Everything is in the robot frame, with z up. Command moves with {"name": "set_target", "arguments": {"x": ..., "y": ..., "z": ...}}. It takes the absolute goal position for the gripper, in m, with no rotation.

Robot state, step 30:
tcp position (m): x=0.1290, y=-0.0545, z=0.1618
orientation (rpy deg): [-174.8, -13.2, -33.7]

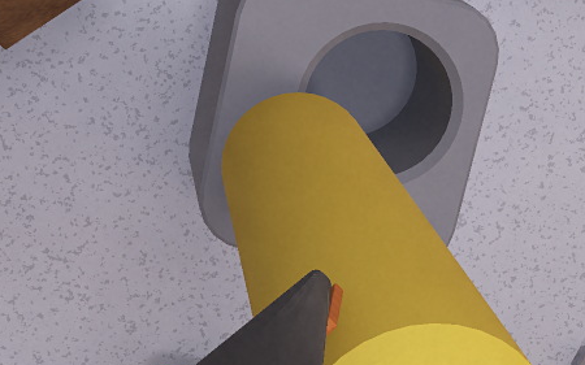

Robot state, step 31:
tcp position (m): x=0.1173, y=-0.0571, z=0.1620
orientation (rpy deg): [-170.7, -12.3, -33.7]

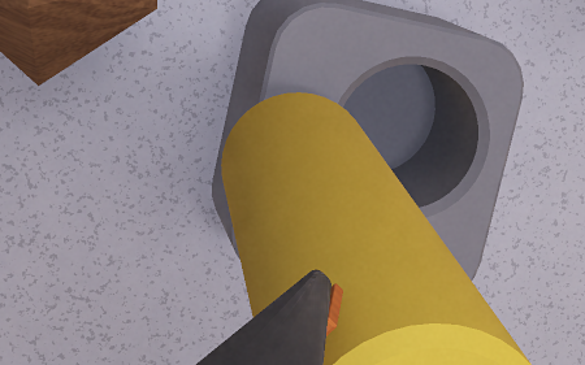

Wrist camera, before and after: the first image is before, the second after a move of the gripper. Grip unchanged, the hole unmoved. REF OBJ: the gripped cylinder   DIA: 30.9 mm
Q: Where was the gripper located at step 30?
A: x=0.1290, y=-0.0545, z=0.1618

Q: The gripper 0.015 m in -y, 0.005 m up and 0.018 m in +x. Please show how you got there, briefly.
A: Now at x=0.1173, y=-0.0571, z=0.1620
Move by x=0.0180, y=-0.0150, z=0.0050
x: 0.1173 + 0.0180 = 0.1353
y: -0.0571 - 0.0150 = -0.0721
z: 0.1620 + 0.0050 = 0.1670
Answer: {"name": "set_target", "arguments": {"x": 0.1353, "y": -0.0721, "z": 0.1670}}

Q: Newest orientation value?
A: [-170.7, -12.3, -33.7]
